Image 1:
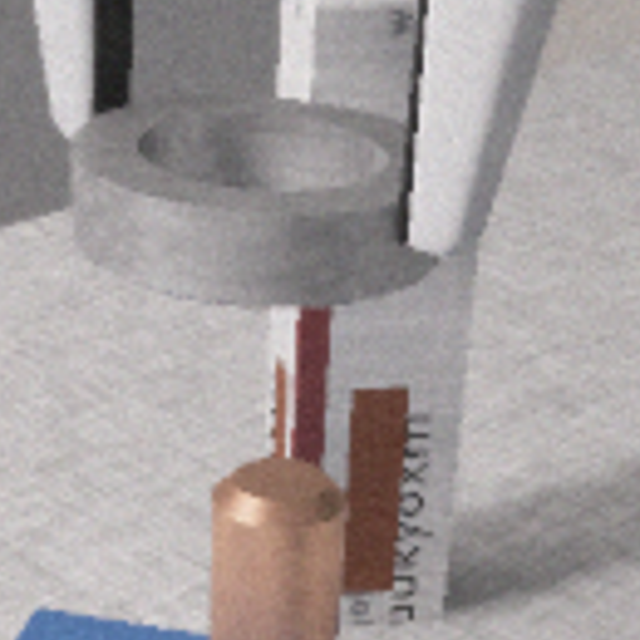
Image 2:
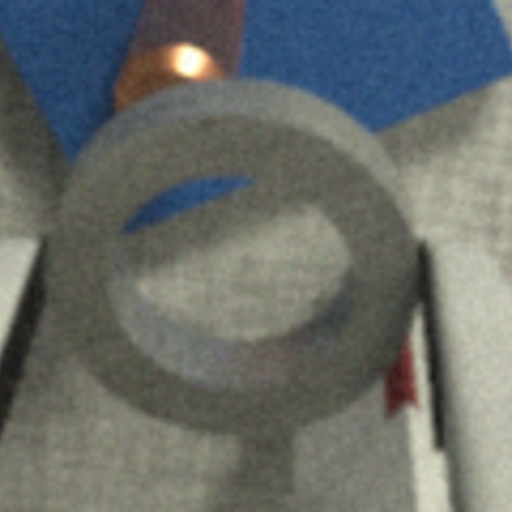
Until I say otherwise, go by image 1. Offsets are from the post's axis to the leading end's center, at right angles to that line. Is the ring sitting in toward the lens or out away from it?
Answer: out

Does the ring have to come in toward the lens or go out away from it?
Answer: in

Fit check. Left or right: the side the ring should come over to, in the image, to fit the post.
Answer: Right

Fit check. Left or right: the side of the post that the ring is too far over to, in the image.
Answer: Left
